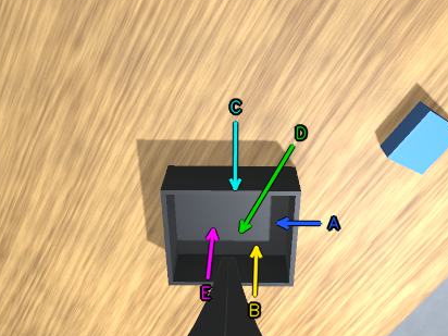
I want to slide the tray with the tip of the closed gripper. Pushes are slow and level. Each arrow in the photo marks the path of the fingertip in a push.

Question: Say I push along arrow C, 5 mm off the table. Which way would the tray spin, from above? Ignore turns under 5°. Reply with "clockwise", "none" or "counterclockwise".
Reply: none

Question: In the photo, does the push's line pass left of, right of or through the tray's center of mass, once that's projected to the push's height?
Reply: Through it

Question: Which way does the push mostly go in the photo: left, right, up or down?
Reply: down

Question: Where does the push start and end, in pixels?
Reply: From (235, 122) to (235, 188)
